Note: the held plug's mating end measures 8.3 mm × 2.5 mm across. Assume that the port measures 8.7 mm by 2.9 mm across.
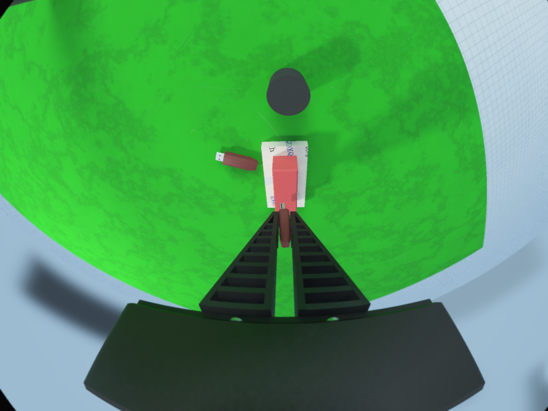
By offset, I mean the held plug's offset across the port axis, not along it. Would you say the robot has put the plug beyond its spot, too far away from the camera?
No
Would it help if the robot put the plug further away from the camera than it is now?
Yes
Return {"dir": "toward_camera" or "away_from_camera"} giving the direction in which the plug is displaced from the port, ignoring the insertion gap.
{"dir": "toward_camera"}
